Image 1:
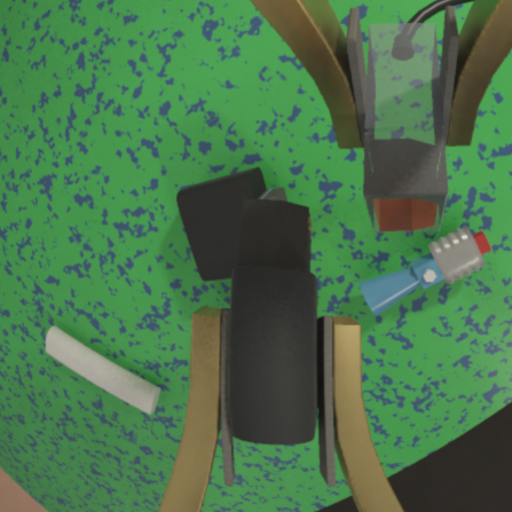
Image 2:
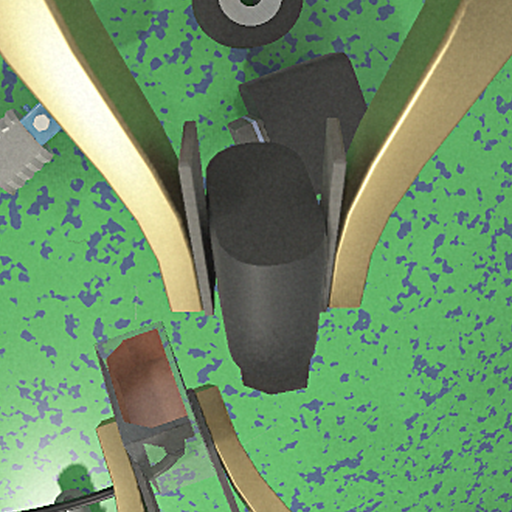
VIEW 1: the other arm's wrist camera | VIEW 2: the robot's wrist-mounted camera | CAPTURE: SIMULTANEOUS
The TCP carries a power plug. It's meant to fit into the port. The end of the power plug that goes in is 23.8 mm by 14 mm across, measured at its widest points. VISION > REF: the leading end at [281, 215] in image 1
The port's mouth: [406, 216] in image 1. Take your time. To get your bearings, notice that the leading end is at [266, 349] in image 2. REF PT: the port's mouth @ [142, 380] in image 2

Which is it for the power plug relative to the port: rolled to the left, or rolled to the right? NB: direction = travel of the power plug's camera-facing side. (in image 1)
Right

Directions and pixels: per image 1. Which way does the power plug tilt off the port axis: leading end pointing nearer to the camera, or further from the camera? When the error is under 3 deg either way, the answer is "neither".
neither

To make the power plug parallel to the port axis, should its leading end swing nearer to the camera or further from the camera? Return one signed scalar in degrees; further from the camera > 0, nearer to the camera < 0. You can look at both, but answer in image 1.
2.3

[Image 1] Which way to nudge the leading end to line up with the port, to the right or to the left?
Right
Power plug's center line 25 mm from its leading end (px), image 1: [276, 321]
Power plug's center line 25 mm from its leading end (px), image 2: [264, 287]
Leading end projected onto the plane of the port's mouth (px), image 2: [266, 350]
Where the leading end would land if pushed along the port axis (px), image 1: [281, 213]

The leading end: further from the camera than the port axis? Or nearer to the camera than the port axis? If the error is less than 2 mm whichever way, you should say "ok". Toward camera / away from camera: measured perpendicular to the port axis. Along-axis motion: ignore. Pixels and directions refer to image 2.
ok
